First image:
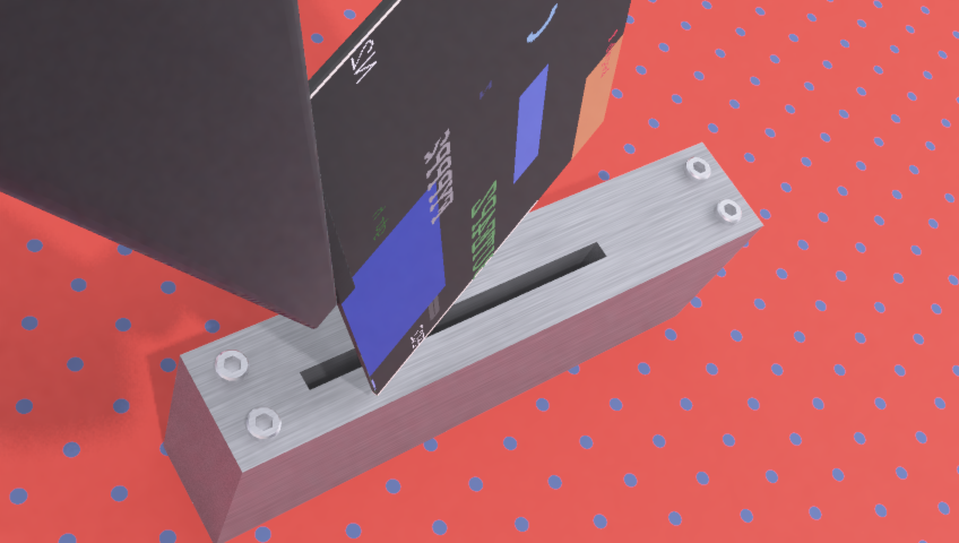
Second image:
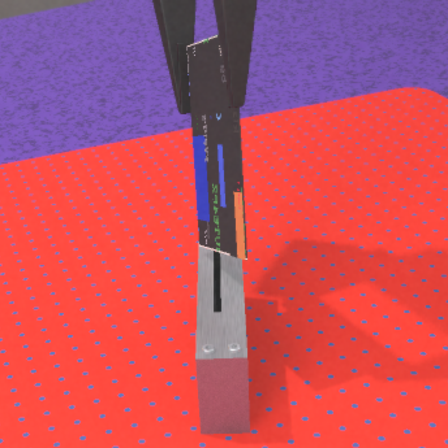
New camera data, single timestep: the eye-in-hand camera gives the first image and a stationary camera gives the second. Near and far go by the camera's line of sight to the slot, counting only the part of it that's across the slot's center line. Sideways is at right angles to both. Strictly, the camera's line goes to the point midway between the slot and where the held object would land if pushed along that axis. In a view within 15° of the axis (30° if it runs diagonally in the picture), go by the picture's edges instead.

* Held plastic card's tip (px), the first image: [492, 251]
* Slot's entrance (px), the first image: [464, 310]
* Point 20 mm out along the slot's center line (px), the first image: [504, 245]
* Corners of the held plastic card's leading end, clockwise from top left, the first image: [593, 124], [597, 128], [383, 389], [378, 385]
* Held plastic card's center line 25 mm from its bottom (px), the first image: [494, 185]
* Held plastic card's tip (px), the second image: [221, 252]
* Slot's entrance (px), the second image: [217, 276]
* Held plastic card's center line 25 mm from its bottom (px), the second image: [218, 192]
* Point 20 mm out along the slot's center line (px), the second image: [214, 235]
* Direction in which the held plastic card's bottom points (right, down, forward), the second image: [0.08, 0.98, 0.20]
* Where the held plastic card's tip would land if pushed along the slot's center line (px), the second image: [223, 279]
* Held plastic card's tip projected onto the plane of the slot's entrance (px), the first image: [468, 292]
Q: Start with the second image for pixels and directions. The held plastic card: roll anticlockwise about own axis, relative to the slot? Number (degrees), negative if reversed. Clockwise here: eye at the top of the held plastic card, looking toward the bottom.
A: +21
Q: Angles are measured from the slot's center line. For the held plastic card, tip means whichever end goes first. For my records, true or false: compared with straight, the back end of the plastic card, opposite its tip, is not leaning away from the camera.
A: False
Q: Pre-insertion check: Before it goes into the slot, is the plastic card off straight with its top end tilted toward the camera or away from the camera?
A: Its top end is tilted 20° away from the camera.
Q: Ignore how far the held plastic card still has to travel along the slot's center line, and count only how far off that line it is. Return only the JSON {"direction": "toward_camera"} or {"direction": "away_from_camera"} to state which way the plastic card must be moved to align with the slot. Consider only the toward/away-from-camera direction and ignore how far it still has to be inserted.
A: {"direction": "away_from_camera"}
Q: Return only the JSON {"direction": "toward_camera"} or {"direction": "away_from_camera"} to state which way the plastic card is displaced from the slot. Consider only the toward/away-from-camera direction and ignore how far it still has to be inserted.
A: {"direction": "toward_camera"}
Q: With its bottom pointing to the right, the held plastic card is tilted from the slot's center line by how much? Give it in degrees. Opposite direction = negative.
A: +1
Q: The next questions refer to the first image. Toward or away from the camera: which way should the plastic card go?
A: Toward the camera
